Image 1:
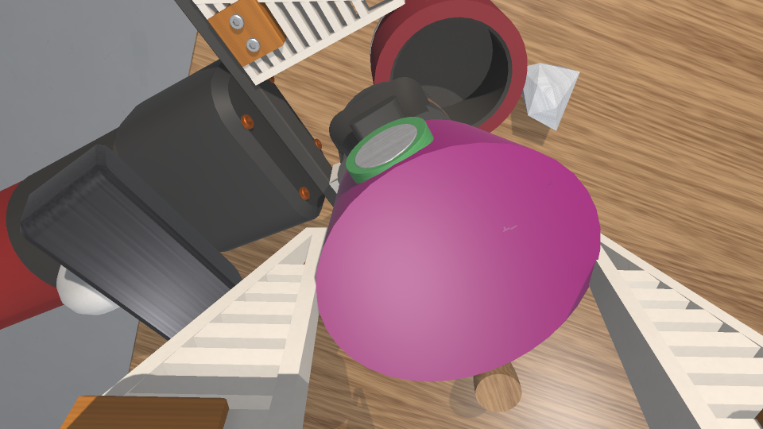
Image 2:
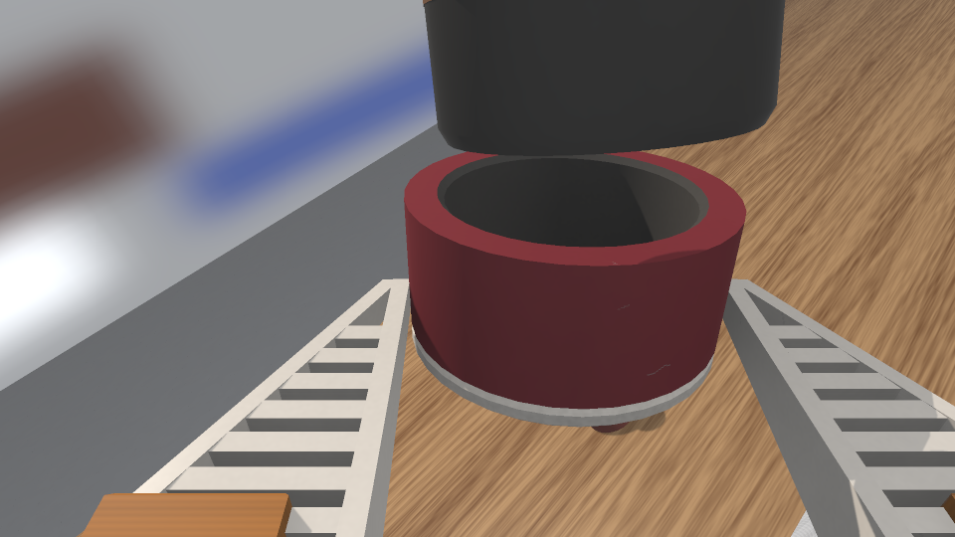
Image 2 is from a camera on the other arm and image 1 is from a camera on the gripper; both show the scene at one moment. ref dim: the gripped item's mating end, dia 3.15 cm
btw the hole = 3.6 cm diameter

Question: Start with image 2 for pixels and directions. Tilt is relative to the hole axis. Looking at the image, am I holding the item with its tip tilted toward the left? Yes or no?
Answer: No

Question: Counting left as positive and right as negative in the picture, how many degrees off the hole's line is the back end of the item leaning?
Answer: 7°

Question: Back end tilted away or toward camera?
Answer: away

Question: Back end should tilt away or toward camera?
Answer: toward

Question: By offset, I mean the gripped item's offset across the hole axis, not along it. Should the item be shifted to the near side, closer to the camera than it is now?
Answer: No

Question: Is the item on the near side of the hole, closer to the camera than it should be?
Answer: Yes
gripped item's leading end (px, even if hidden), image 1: (389, 133)
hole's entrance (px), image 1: (451, 81)
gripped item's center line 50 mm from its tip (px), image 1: (432, 220)
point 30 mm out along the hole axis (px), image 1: (473, 128)
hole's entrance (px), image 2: (569, 189)
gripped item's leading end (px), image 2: (597, 127)
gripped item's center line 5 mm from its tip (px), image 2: (596, 74)
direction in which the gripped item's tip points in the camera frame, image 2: [0.09, 0.94, 0.34]
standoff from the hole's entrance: 14.7 mm
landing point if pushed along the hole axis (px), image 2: (585, 259)
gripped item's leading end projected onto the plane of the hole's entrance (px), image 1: (385, 111)

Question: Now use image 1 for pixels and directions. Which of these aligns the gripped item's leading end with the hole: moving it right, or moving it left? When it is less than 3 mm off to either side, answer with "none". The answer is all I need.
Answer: right

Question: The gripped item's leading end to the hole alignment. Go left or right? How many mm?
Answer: right, 22.1 mm
